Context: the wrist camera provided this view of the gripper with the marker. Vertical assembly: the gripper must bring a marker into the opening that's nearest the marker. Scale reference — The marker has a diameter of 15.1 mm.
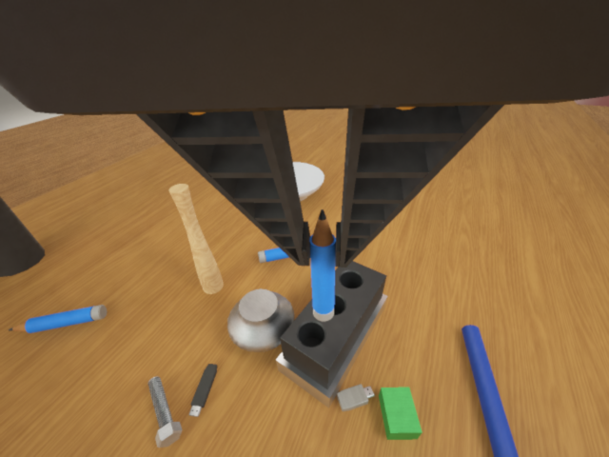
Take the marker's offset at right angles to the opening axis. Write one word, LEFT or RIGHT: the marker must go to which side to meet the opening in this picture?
LEFT
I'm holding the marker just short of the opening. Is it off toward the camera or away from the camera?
It's off toward the camera.
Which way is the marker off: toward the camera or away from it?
Toward the camera, 2.6 mm.
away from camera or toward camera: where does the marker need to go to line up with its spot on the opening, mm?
away from camera, 2.6 mm
